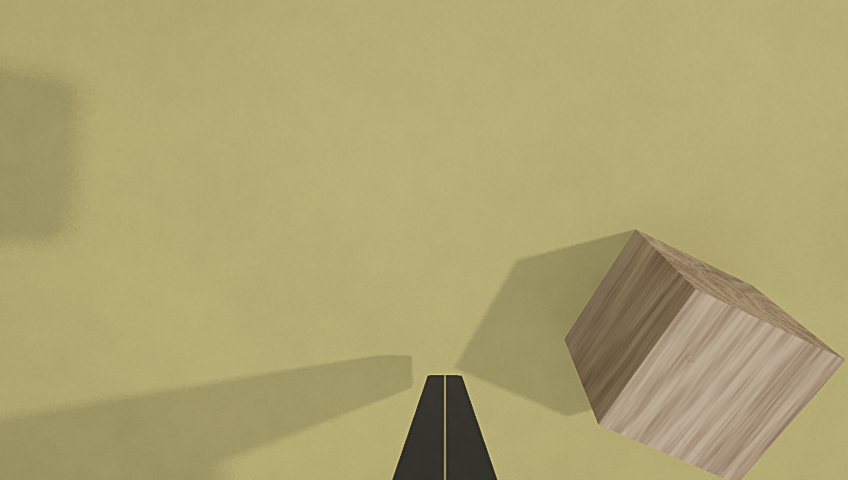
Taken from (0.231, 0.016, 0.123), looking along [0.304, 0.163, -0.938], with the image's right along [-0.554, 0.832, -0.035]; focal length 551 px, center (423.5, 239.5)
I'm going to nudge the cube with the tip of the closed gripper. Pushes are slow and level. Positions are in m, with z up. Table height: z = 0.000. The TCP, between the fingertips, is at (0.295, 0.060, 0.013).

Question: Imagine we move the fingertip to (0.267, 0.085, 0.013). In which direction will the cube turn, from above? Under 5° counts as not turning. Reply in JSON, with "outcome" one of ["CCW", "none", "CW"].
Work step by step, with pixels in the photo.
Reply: The push goes from (444, 389) to (604, 356).
In the photo, it goes mostly right.
The center of mass is at (683, 348). Projected to the push's height, it's at (677, 340).
The push's line passes through the center of mass.
Pushing right, through the center of mass, slides it with almost no turn.
Answer: {"outcome": "none"}

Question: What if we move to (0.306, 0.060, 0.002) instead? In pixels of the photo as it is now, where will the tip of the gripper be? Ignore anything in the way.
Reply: (421, 391)

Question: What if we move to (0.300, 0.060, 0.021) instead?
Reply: (432, 426)

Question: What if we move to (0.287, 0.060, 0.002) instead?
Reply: (464, 339)

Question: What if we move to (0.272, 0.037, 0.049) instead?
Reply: (408, 355)
